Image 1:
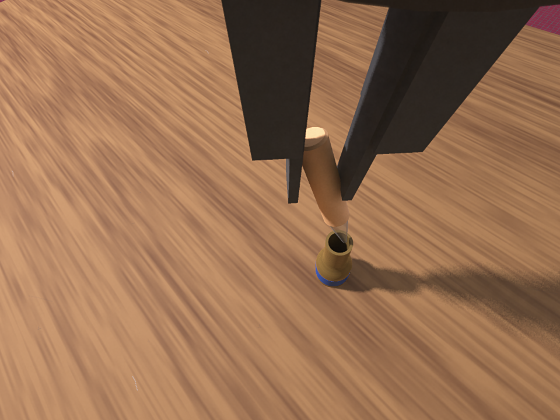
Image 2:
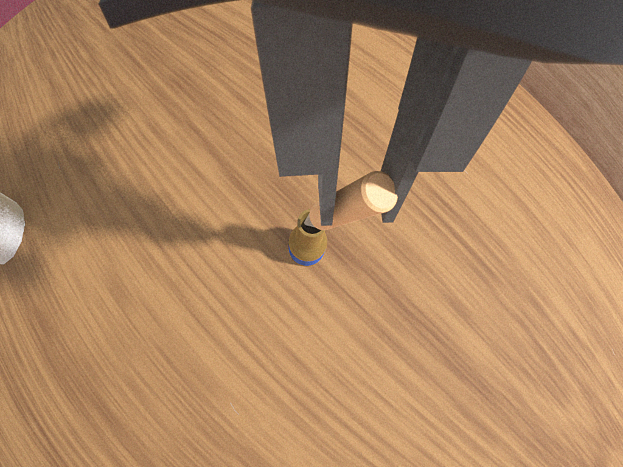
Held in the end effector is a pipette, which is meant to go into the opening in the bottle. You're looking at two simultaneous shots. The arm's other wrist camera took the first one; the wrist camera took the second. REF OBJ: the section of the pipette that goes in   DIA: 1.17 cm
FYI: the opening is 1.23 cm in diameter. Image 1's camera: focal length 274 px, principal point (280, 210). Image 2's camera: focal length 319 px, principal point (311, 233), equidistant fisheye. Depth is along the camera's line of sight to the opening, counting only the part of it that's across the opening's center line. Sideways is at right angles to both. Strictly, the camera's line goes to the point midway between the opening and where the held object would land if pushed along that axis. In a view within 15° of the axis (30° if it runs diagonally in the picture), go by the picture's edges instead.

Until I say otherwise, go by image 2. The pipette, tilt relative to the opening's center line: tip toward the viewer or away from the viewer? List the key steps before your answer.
Tip at (306, 222)
50 mm back along its center line: (348, 205)
If it were straight, that would be at (313, 179)
The difference has a component of 15.9 px toward the viewer
At about 2.46 px/mm, that's 15.9 / 2.46 = 6.5 mm
Its back end leans asin(6.5 / 50) = 7° that way, so its tip points away from the viewer
Answer: Away

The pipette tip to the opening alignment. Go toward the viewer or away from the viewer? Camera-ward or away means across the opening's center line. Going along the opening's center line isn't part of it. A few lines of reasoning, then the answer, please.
Image 2: tip at (306, 222), opening at (312, 222)
Image 1: tip at (344, 241), opening at (339, 242)
Let g be the gap along the axis, d the offset away from image 2's camera, and s the offset to the right in image 2
s ≈ -2.9 mm
In image 2 it looks -0.8 mm out along the axis: 0.33 g + 0.94 d + 0.03 s = -0.8
In image 1 it looks 1.4 mm out along the axis: 0.38 g - 0.91 d - 0.14 s = 1.4
Solving: g = 0.4 mm, d = -0.9 mm
Answer: Away

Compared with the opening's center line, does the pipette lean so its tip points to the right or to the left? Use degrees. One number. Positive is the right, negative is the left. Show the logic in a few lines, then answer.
Tip at (306, 222)
50 mm back along its center line: (348, 205)
If it were straight, that would be at (313, 179)
The difference has a component of 38.6 px to the right
At about 2.73 px/mm, that's 38.6 / 2.73 = 14.1 mm
Its back end leans asin(14.1 / 50) = 16° that way, so its tip points to the left
Answer: -16

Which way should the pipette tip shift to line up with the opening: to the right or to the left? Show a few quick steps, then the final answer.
Tip at (306, 222), opening at (312, 222)
Gap along the axis ≈ 0.5 mm
Pushed straight in, it lands at (306, 223)
Its miss has a component of 5.7 px to the left
Scale that way ≈ 1.94 px/mm
Offset = 5.7 / 1.94 = 2.9 mm
Answer: Right
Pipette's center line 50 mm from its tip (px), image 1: (324, 181)
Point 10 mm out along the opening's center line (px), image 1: (341, 235)
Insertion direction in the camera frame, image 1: [0.09, 0.48, 0.87]
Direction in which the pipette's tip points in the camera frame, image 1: [0.34, 0.60, 0.72]
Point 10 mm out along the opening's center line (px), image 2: (313, 216)
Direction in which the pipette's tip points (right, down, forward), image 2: [-0.32, 0.10, 0.94]
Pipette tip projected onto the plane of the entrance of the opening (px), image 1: (344, 241)
